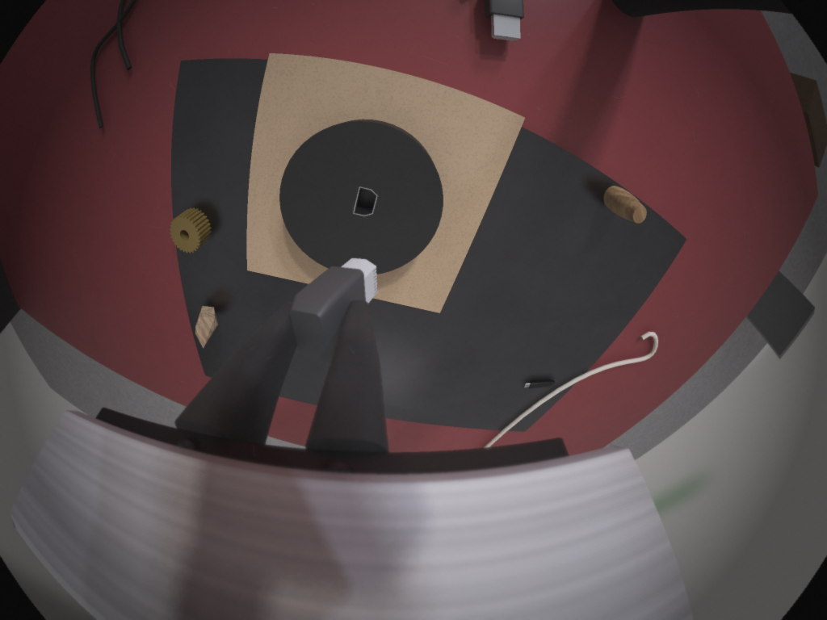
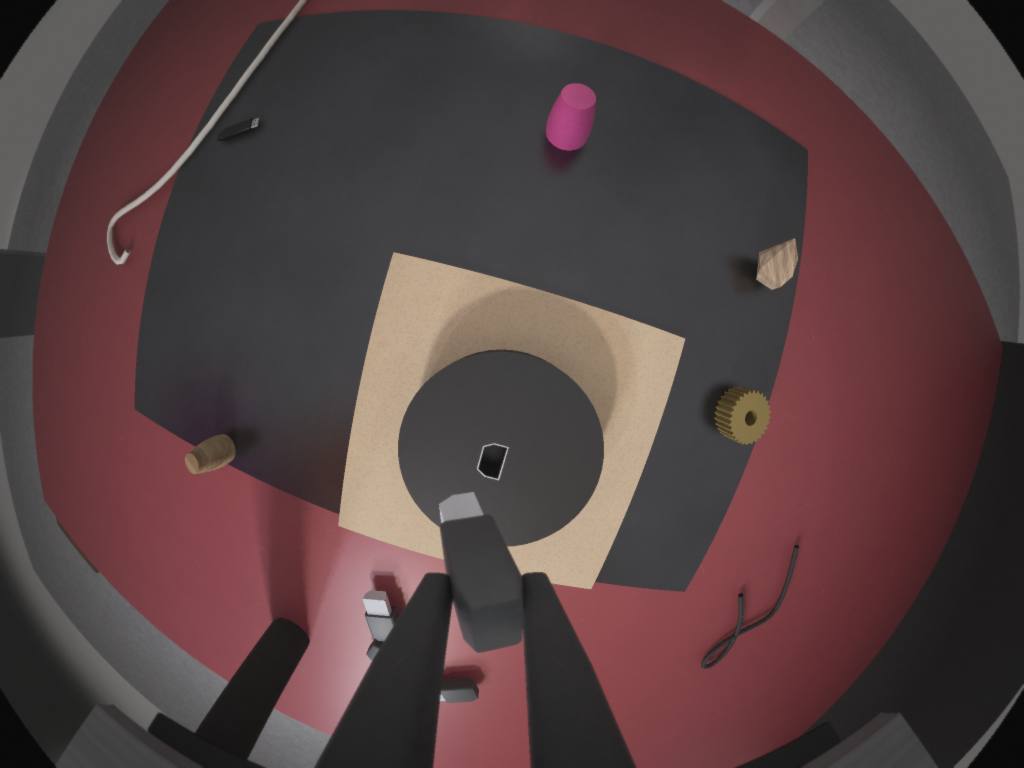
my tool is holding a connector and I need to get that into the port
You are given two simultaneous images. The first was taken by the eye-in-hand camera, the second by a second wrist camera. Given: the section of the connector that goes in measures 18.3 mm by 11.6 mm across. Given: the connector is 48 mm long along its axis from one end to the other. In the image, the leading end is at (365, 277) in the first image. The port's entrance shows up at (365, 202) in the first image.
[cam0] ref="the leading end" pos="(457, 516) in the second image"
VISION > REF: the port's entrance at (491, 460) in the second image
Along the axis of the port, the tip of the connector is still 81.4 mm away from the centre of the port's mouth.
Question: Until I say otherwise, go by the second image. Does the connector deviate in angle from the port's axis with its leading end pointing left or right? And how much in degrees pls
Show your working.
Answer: Leading end at (457, 516)
30 mm back along its center line: (479, 578)
If it were straight, that would be at (445, 569)
The difference has a component of 35.3 px right
At about 3.8 px/mm, that's 35.3 / 3.8 = 9.3 mm
Its back end leans asin(9.3 / 30) = 18° that way, so its leading end points left
So: Left, 18°
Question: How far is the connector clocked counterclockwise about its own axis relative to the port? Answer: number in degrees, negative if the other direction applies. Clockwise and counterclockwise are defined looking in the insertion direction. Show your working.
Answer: Across its leading end, its midline runs from (440, 519) to (474, 514)
Matched to the port, that would run from (441, 515) to (474, 518)
So it's rolled about 17° counterclockwise
So: 17
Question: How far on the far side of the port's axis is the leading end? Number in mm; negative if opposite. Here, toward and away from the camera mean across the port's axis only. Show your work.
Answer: The second image: leading end at (457, 516), port at (491, 460)
The first image: leading end at (365, 277), port at (365, 202)
Let g be the gap along the axis, d the offset away from the second image's camera, and s the offset to the right in the second image
s ≈ -9.9 mm
In the second image it looks 20.0 mm out along the axis: 0.34 g + 0.94 d + 0.07 s = 20.0
In the first image it looks 32.0 mm out along the axis: 0.33 g - 0.92 d + 0.19 s = 32.0
Solving: g = 81.7 mm, d = -7.5 mm
So: -7.5
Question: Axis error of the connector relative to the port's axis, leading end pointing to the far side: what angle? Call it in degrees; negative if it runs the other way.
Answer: -5
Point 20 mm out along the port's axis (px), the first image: (361, 212)
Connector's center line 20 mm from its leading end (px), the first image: (345, 298)
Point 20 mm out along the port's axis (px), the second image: (490, 474)
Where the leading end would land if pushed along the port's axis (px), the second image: (475, 445)
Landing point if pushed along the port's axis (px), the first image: (378, 214)
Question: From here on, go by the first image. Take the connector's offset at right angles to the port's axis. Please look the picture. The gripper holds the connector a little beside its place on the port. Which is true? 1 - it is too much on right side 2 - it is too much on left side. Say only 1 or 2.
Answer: 1
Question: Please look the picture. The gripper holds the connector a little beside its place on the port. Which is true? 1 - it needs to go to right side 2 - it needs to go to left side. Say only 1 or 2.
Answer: 2
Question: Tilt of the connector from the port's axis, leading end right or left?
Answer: Right
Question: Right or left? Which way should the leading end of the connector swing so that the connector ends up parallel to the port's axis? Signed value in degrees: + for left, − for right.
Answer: 18
